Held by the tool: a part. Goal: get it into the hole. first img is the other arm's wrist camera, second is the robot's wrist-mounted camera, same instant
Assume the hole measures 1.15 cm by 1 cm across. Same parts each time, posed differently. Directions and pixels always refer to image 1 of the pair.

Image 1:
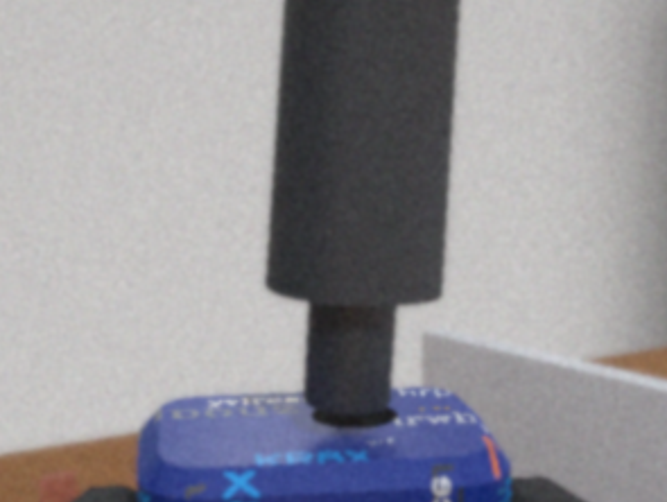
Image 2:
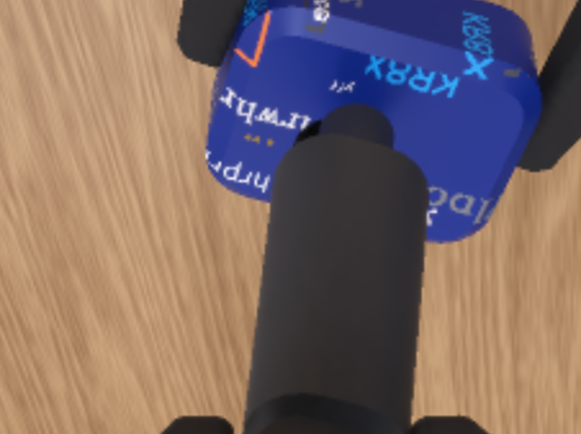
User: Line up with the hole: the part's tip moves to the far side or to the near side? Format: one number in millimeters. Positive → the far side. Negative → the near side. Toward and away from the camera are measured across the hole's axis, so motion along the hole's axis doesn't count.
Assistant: +5.7
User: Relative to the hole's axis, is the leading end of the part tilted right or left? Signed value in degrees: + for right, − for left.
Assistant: -3.6
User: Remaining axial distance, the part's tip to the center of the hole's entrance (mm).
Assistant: 3.3 mm

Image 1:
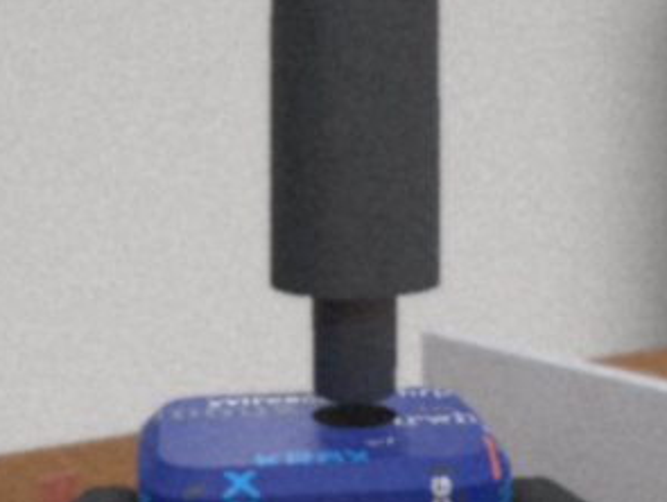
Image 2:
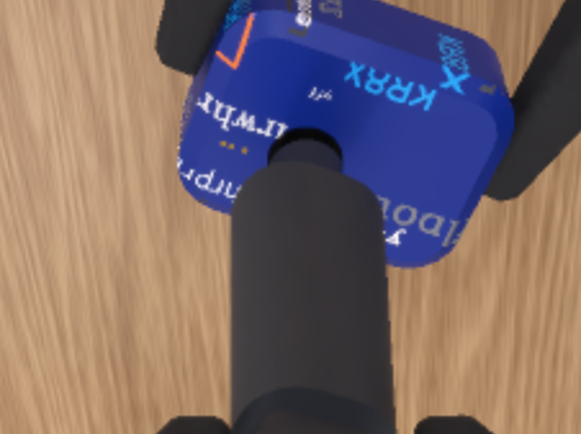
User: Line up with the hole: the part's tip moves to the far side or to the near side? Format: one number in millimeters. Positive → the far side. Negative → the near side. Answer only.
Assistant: 0.0
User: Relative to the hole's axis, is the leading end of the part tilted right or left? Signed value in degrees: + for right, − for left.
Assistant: -0.1
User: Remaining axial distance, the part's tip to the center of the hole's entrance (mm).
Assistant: 2.8 mm

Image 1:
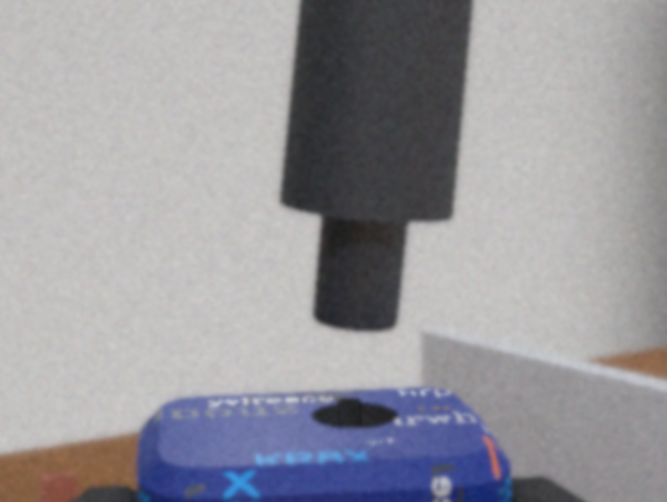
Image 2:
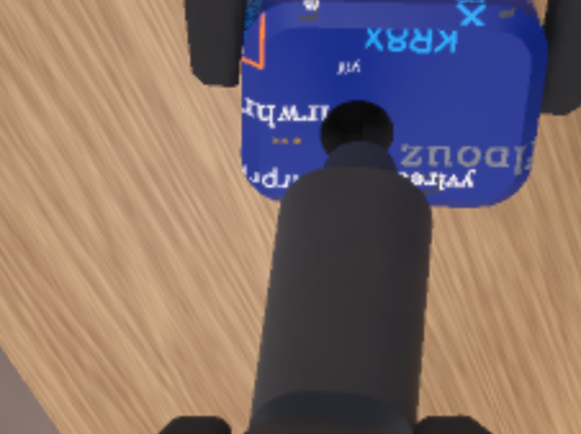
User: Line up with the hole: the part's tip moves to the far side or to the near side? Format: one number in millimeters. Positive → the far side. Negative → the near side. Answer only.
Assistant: +0.1
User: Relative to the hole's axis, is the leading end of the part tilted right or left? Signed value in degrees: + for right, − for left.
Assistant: -5.5
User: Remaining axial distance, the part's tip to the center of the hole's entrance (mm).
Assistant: 10.9 mm

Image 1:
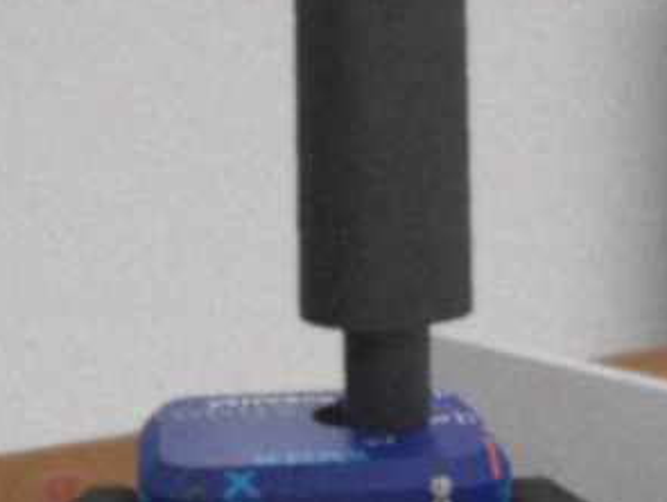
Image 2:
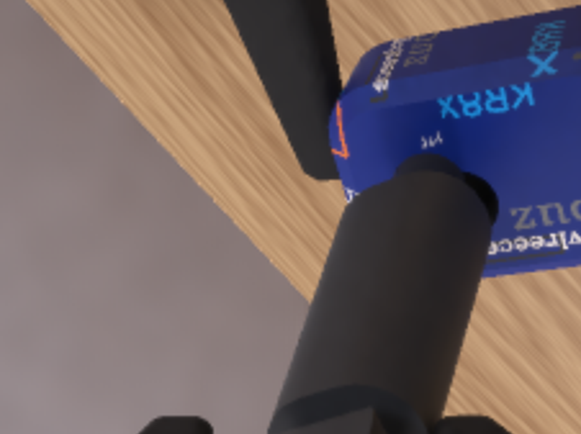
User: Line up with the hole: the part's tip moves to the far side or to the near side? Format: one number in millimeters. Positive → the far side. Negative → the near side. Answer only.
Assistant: +3.2
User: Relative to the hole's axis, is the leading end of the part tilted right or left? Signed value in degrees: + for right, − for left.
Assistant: +1.4
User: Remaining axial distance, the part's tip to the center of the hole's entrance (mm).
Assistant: 0.3 mm

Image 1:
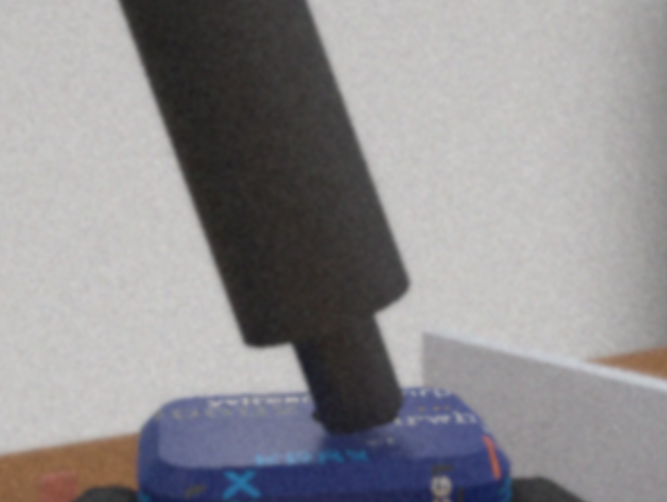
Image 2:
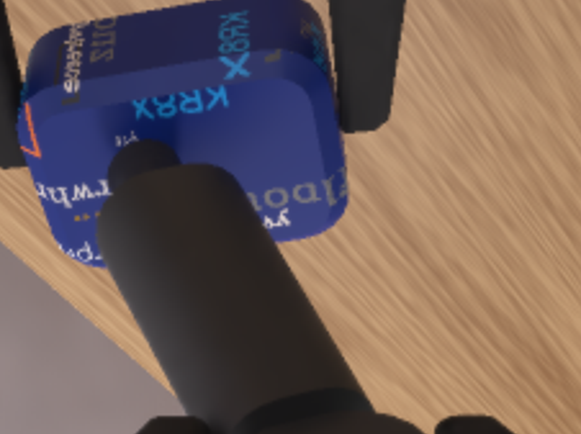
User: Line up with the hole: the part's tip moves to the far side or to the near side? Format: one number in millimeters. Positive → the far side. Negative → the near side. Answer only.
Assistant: +5.7
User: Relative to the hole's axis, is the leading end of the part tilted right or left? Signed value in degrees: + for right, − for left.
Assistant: +18.8
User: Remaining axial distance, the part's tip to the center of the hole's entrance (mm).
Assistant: 1.9 mm

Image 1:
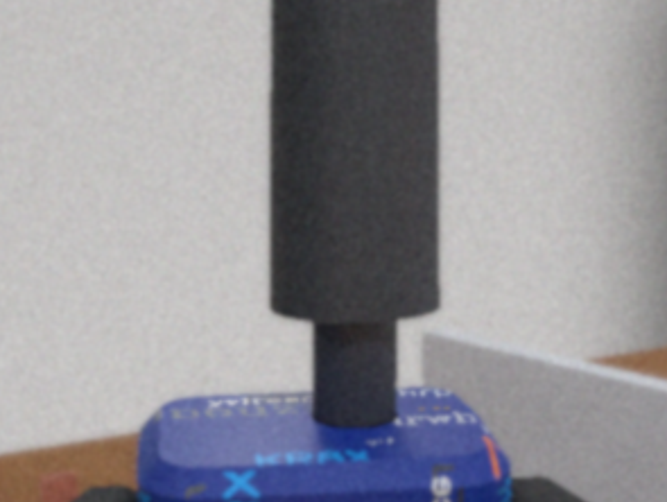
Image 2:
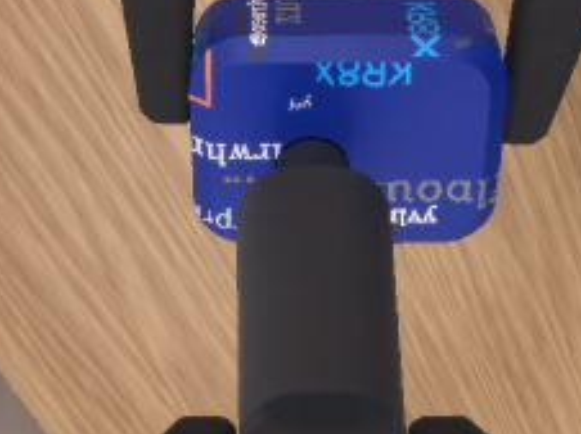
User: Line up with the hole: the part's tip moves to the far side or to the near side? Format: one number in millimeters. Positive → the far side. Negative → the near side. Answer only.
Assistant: 0.0
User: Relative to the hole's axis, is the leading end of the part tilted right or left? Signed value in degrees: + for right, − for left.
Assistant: 0.0
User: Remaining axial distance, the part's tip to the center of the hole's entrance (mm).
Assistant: 0.1 mm
